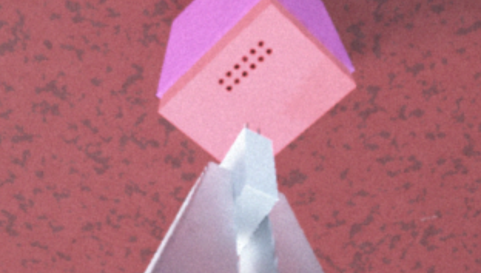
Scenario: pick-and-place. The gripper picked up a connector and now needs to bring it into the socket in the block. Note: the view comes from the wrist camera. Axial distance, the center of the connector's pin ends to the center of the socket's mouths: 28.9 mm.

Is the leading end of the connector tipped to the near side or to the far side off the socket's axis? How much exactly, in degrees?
1° to the far side

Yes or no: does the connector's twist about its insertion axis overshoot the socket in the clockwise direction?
No

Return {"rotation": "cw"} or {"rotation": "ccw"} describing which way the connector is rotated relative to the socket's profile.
{"rotation": "ccw"}

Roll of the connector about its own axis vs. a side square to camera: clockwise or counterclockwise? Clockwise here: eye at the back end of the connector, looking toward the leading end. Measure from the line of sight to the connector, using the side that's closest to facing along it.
clockwise

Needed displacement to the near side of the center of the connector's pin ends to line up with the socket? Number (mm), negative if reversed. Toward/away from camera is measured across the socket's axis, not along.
11.9

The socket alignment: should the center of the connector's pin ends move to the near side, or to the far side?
near side

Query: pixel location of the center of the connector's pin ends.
[237, 151]

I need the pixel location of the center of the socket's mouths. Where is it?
[245, 66]

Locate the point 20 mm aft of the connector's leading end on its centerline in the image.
[237, 196]

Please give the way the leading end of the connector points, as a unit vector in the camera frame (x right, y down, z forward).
[-0.01, -0.43, 0.90]

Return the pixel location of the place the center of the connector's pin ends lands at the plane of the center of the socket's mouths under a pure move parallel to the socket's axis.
[235, 101]

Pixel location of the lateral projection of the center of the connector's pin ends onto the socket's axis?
[248, 112]
